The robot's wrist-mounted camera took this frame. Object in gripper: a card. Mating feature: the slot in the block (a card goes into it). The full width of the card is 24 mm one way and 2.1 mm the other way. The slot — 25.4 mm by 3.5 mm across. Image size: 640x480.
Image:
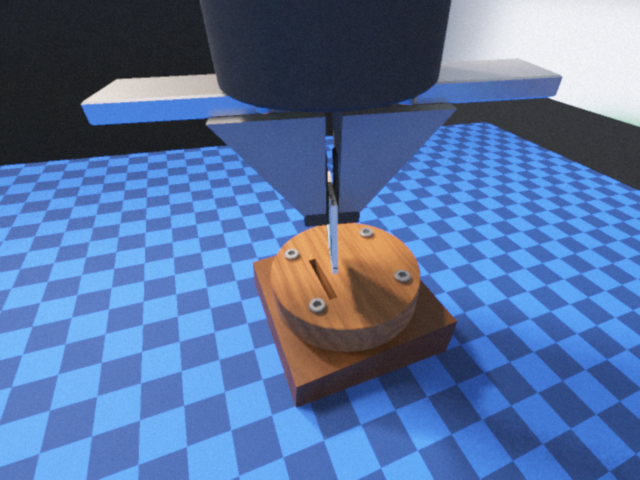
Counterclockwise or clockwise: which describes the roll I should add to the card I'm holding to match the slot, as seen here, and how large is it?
Counterclockwise, 17°.
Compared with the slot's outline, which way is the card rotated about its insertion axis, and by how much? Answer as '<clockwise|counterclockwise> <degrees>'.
clockwise 17
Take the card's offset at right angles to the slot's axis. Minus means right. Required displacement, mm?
5 mm
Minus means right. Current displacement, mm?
-5 mm
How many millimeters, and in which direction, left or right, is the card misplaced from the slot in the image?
5 mm, right
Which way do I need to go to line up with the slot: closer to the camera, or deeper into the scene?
Closer to the camera.
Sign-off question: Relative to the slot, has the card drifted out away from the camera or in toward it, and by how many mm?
Out away from the camera, 2 mm
